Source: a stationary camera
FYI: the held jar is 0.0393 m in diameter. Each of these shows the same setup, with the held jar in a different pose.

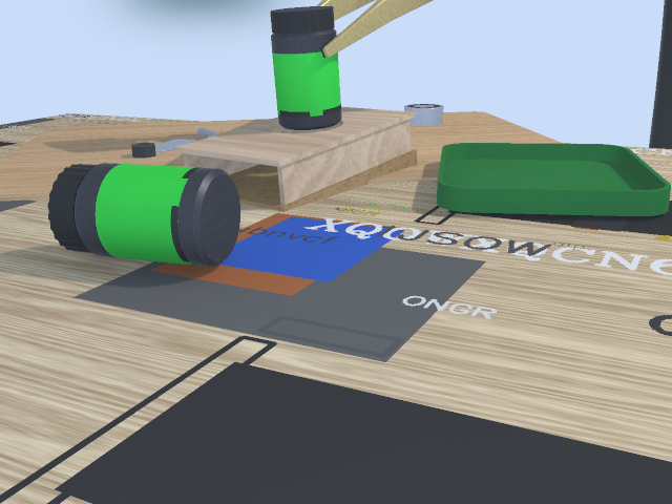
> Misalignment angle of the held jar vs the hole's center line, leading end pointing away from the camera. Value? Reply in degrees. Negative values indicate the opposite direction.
0
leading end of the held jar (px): x=310, y=123

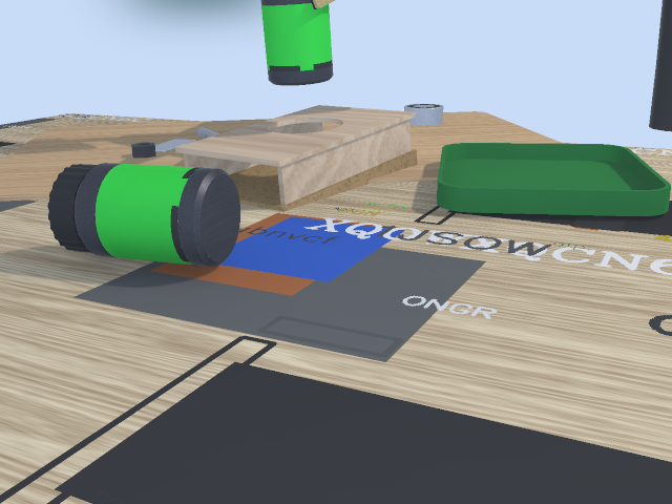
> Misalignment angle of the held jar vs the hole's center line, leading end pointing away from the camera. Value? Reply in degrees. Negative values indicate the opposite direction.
0
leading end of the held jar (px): x=301, y=80

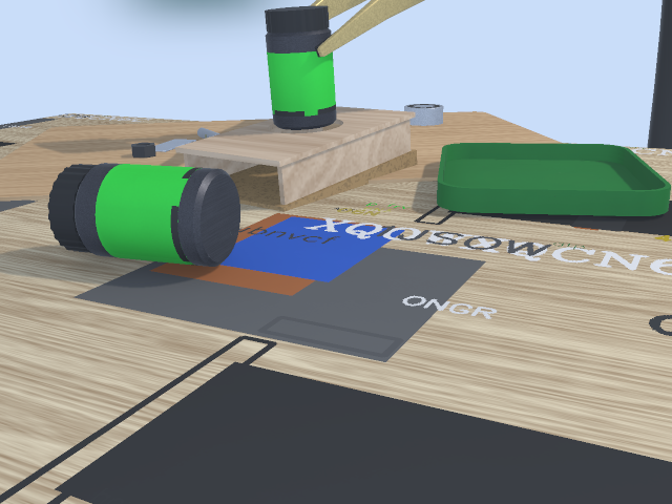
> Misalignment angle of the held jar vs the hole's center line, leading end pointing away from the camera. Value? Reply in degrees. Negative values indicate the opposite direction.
0
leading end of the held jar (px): x=305, y=123

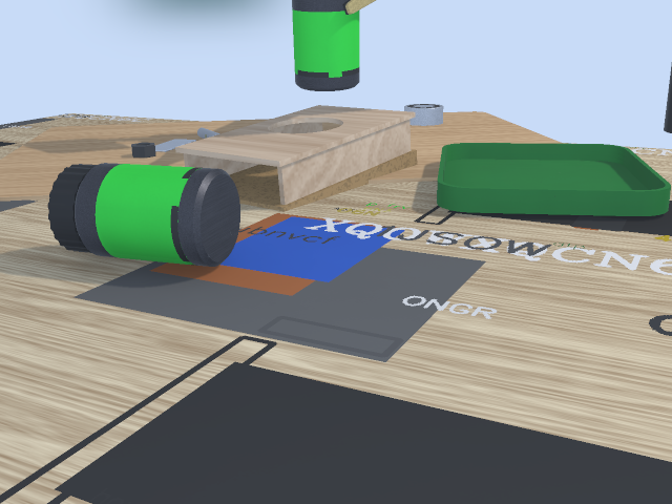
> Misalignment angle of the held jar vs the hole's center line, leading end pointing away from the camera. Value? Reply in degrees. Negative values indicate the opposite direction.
3
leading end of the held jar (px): x=327, y=85

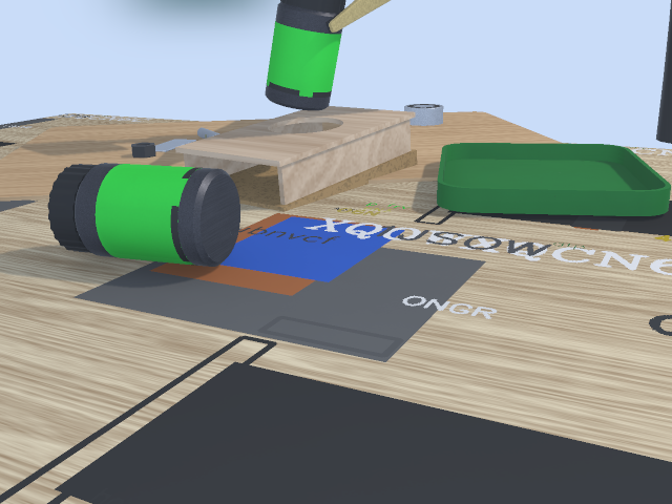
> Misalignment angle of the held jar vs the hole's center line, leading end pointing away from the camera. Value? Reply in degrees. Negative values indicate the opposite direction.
2
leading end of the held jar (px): x=296, y=102

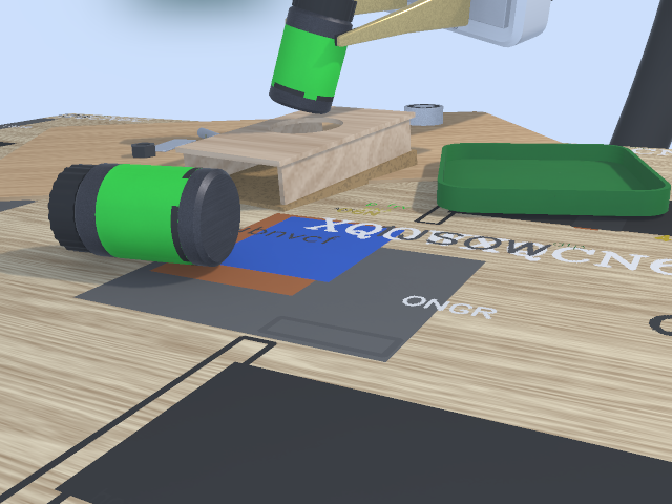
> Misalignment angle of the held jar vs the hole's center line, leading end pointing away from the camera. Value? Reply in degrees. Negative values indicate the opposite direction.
0
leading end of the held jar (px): x=298, y=105

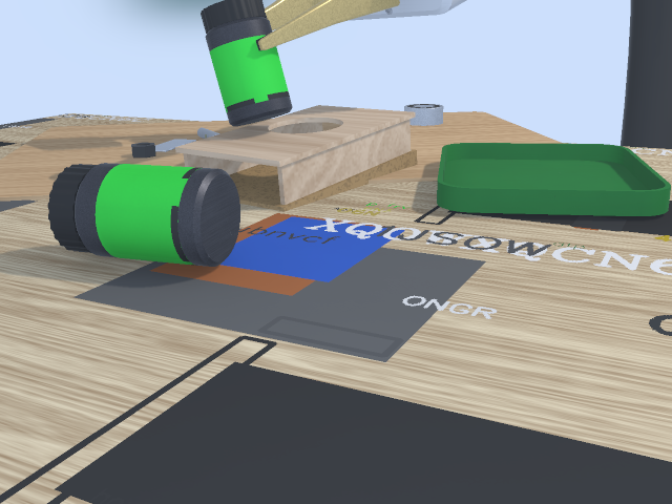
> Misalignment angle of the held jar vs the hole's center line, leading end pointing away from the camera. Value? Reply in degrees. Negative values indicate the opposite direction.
-14
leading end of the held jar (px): x=262, y=119

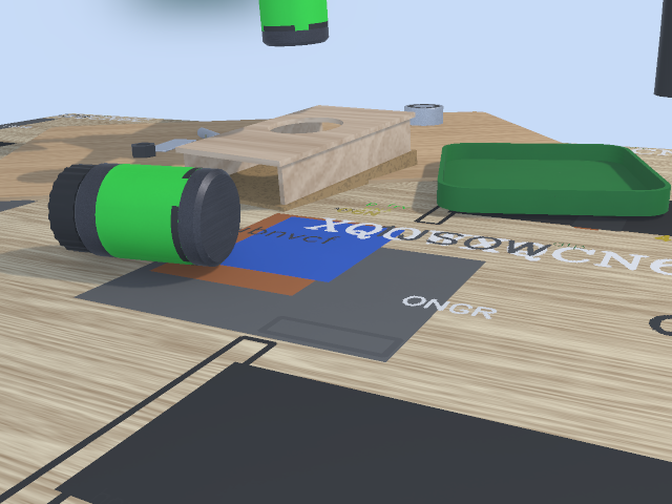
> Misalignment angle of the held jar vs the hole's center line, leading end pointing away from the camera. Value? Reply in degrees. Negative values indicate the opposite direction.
0
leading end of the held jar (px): x=296, y=42
